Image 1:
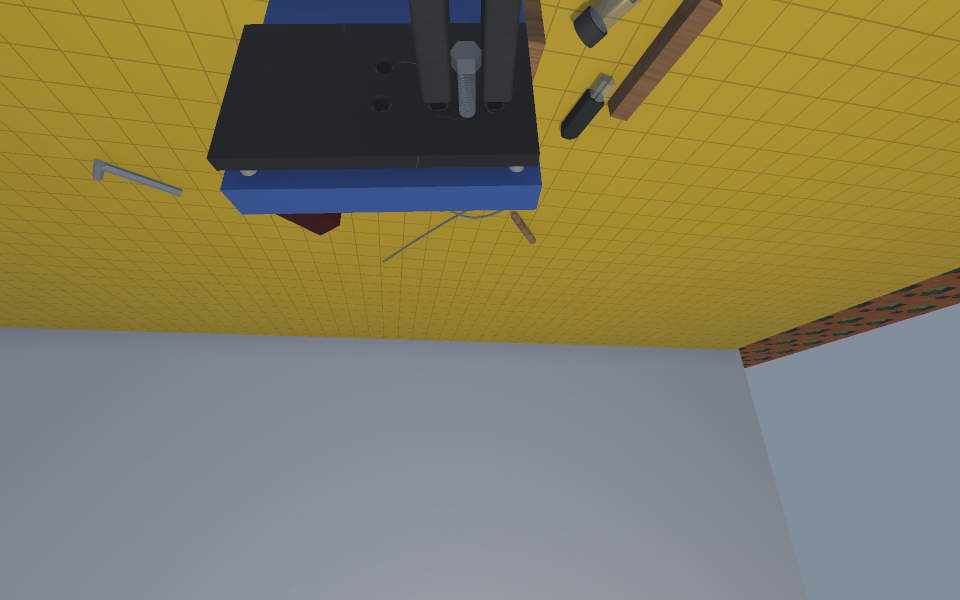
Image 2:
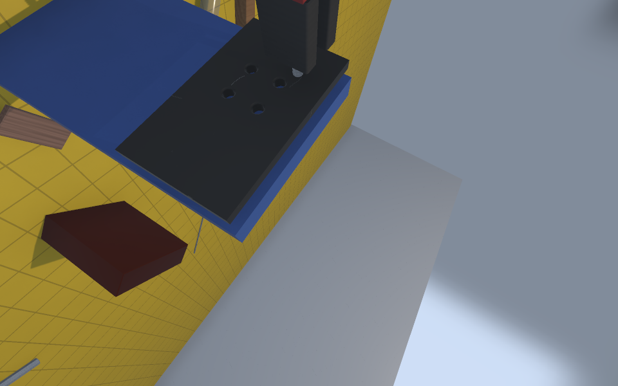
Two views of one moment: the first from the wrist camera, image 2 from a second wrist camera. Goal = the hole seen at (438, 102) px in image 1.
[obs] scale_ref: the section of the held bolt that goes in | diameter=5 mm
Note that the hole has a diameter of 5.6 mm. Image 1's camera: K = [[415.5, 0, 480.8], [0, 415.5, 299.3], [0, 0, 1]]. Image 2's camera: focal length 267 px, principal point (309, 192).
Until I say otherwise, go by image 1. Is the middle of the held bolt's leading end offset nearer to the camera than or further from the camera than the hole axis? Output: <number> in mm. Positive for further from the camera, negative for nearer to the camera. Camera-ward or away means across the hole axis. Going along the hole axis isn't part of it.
-4.6
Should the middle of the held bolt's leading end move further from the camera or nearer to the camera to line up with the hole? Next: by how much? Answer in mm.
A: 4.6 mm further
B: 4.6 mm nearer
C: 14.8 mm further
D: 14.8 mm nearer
A
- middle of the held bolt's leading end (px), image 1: (467, 112)
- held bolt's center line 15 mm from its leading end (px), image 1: (466, 67)
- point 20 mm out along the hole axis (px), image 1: (431, 40)
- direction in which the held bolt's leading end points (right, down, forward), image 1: [-0.01, 0.39, 0.92]
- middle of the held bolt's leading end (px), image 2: (297, 73)
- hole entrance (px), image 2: (279, 82)
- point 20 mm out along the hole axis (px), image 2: (275, 43)
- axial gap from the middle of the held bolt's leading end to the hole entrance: 0.2 mm
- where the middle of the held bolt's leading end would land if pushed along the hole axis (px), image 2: (297, 73)
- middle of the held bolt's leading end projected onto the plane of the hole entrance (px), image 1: (467, 112)
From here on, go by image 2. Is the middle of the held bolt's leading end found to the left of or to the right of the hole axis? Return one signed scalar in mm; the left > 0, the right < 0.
-8.7
